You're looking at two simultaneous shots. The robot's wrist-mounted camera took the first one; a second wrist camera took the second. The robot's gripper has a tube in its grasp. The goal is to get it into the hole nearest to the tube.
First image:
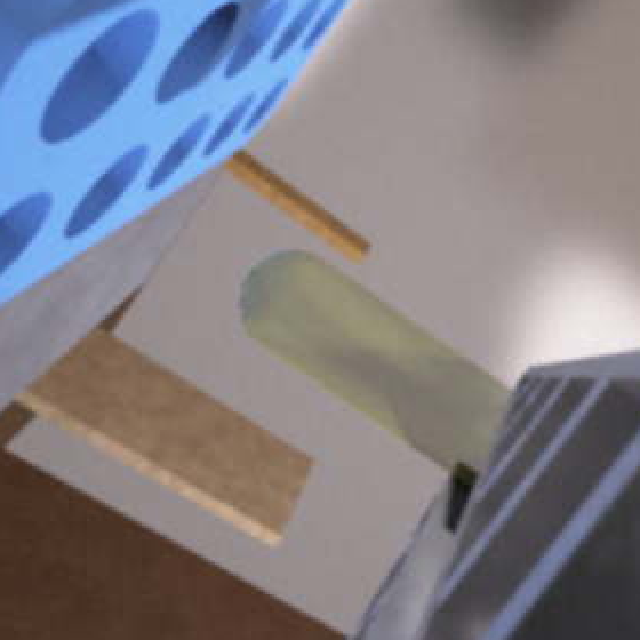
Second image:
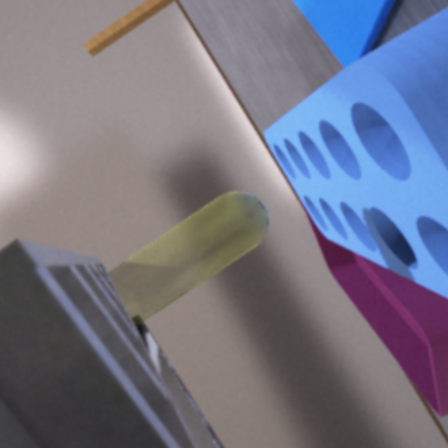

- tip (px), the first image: (250, 273)
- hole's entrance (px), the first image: (108, 190)
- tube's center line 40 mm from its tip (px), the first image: (450, 409)
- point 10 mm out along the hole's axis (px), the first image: (164, 229)
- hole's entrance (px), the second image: (339, 150)
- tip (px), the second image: (261, 204)
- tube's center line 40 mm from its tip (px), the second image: (144, 283)
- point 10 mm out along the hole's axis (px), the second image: (304, 168)
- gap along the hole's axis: 25 mm
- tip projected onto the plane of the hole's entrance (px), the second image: (346, 159)
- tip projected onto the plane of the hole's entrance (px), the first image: (112, 179)
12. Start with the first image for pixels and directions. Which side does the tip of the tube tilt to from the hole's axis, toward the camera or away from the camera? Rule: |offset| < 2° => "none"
away
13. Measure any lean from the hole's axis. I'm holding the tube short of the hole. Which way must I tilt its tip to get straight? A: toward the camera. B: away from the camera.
A
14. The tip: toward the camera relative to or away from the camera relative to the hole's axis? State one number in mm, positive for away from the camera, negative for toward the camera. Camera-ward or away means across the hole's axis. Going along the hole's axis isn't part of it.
-3
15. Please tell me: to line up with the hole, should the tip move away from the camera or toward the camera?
away
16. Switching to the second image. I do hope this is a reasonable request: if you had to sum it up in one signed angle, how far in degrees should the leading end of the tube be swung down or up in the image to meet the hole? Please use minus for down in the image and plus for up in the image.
-6°
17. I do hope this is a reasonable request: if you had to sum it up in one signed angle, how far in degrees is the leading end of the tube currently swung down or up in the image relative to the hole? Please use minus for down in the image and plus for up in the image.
+6°
